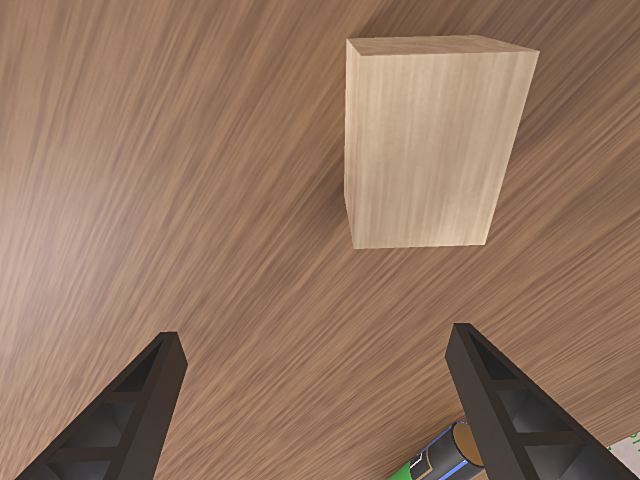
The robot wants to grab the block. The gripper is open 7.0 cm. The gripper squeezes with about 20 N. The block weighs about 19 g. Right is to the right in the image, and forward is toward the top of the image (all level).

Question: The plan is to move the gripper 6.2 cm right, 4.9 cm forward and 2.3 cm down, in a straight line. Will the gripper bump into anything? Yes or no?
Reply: Yes

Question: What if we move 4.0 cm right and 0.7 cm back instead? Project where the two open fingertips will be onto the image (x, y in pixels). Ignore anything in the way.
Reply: [334, 361] and [586, 354]

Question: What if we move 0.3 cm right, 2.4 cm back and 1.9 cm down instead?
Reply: [222, 350] and [426, 344]

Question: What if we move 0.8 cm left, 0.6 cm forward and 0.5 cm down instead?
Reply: [152, 319] and [417, 311]

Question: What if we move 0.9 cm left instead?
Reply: [146, 349] and [413, 341]
